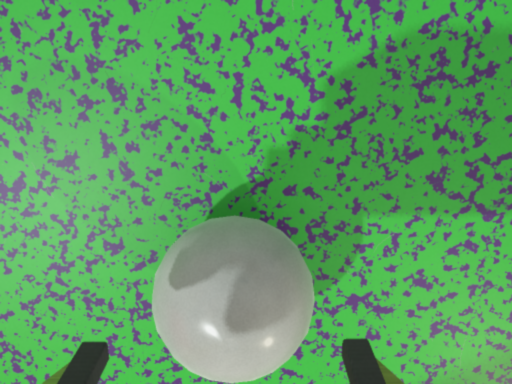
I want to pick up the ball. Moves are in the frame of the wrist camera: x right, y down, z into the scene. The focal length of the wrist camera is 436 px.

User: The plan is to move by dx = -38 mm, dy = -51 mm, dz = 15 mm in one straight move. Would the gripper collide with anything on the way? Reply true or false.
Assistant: false

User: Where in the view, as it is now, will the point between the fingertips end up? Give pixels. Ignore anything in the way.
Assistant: (118, 187)

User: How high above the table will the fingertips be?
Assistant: 56 mm

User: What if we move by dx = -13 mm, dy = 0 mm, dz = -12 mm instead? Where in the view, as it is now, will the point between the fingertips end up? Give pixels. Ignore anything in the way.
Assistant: (177, 363)

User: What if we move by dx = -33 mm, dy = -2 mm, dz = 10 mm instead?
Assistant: (129, 331)
